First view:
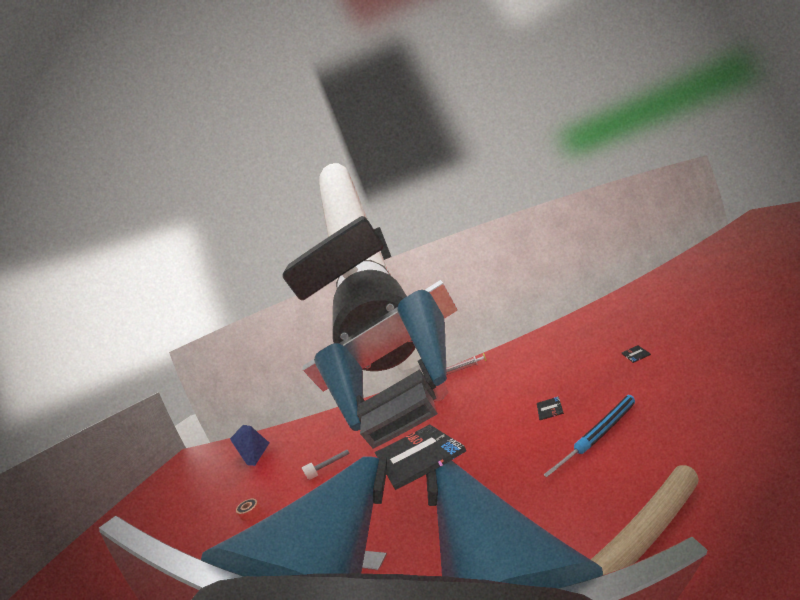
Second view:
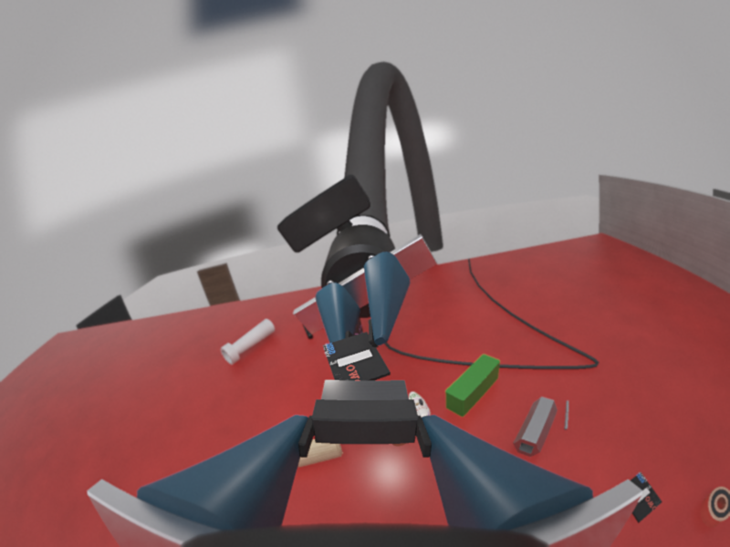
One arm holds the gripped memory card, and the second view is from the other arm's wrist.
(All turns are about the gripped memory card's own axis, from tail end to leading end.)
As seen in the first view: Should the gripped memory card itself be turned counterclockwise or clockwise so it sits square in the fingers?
clockwise
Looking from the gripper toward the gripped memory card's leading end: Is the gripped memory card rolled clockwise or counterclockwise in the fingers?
counterclockwise
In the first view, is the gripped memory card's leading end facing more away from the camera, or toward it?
away
